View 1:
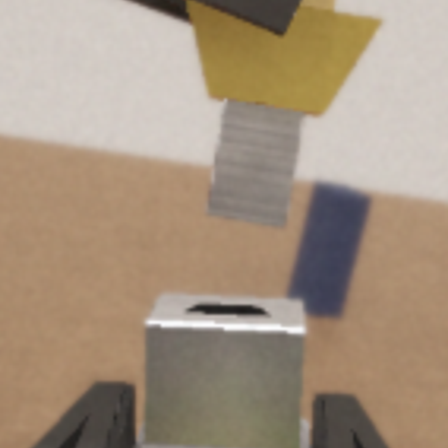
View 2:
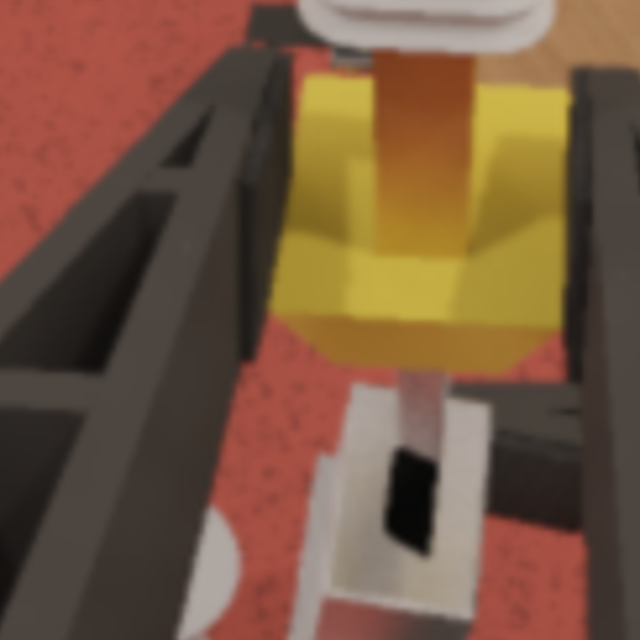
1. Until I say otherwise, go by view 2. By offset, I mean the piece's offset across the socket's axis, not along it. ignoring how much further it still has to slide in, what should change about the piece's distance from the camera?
make it closer

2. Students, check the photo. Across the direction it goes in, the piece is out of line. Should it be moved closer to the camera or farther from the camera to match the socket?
Closer

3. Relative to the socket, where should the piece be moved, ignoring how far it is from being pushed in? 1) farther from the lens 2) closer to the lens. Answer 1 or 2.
2

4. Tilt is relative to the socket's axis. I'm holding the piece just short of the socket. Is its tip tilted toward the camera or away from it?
Toward the camera.

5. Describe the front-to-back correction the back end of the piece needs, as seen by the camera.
Leaning toward the camera

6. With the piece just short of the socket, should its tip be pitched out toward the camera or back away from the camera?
Back away from the camera

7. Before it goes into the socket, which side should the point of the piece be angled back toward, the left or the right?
It should be angled back toward the left.

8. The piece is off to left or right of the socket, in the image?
Left

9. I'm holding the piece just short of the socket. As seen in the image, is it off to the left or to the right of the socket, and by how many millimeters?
To the left, 1 mm

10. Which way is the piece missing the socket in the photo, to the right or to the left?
It's missing it to the left.
